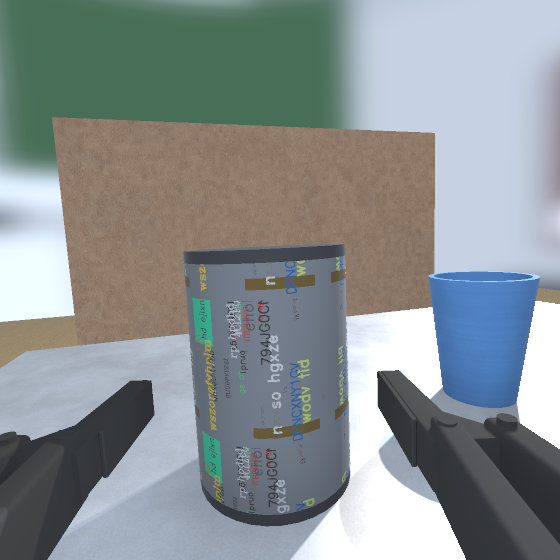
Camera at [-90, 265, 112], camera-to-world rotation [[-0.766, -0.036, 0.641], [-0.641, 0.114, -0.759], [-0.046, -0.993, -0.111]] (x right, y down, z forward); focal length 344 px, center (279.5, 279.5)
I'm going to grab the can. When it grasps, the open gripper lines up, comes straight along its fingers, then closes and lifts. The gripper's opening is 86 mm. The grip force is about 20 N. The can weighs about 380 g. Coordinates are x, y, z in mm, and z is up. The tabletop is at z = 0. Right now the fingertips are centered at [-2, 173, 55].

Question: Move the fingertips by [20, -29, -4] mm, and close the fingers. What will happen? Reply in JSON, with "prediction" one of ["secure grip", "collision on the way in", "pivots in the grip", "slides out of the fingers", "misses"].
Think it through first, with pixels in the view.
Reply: Open fingertips: [186, 372] and [363, 365]
Their height above the table: 51 mm
Way in: clear.
The fingers overlap it by 36 mm from their tips.
Width at the pads: 73 mm
Once gripped, the pads press on it head-on.
Weight: about 380 g
Center of mass: [270, 360]
The pads can hold that.
Answer: {"prediction": "secure grip"}

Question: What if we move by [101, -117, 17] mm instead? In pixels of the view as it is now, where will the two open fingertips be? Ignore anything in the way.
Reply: [217, 293] and [321, 289]

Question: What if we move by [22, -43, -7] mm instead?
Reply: [207, 368] and [373, 362]

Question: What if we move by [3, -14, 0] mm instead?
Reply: [179, 384] and [383, 376]

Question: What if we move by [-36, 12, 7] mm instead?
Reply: [177, 421] and [477, 409]
